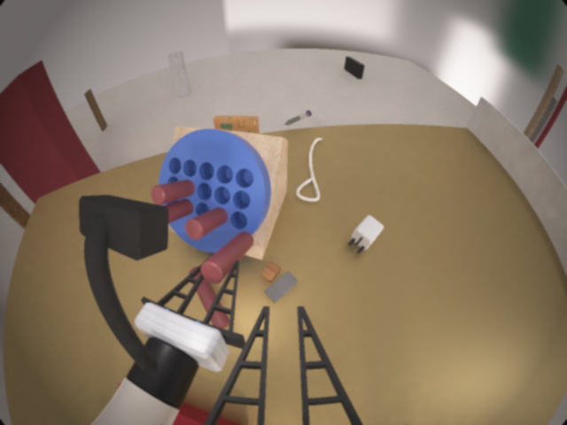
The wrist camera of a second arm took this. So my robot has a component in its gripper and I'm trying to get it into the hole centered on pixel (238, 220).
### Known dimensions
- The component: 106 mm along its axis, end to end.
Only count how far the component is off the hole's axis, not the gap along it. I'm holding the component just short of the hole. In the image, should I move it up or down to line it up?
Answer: up
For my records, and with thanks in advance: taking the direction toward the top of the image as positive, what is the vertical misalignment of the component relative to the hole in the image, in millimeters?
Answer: -27 mm
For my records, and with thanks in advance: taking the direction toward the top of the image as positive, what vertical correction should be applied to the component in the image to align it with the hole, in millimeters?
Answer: +27 mm
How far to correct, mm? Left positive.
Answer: 12 mm
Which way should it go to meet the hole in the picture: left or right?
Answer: Left
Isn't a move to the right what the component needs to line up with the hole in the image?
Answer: No
